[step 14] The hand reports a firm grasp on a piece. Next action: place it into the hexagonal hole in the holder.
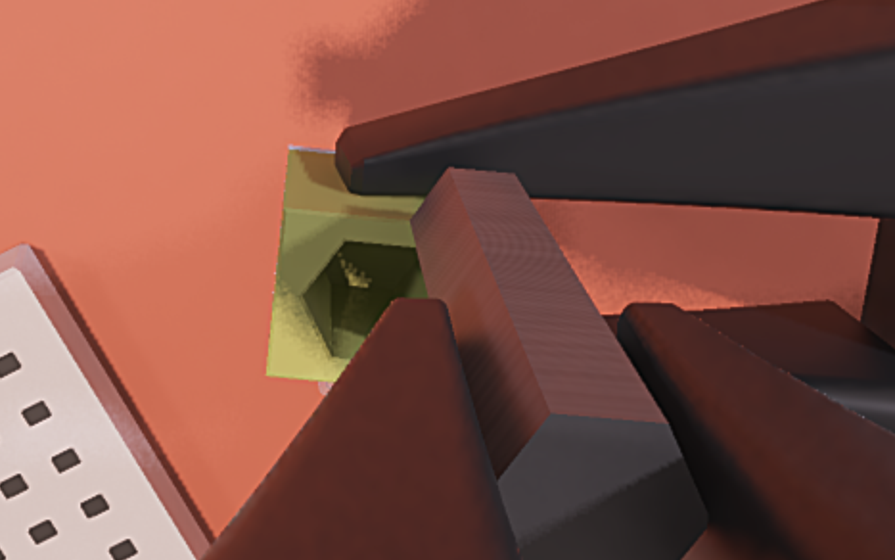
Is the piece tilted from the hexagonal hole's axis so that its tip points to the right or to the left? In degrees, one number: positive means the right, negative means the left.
-1

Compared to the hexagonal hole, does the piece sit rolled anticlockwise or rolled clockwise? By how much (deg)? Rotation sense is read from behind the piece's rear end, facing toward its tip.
1 deg anticlockwise

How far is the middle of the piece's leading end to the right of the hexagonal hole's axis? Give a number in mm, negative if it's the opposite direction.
+13

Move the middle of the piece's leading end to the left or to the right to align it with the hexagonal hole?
Left

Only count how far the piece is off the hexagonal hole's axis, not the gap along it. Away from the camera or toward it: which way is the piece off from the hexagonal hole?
toward

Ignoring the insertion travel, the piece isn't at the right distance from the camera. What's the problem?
It's too close to the camera.

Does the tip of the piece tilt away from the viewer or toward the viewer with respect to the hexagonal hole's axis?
Away

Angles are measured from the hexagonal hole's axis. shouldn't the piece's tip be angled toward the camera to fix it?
yes

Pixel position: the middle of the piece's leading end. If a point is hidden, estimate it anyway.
(474, 226)

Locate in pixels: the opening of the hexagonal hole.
(374, 304)

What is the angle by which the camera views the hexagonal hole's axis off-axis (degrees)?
23

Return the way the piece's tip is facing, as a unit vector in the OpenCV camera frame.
[0.00, -0.18, 0.98]

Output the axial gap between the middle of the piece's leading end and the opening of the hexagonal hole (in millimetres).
5

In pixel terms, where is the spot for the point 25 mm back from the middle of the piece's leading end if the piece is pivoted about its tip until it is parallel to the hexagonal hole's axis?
(504, 313)

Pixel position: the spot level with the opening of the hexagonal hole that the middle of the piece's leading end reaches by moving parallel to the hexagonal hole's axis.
(470, 212)
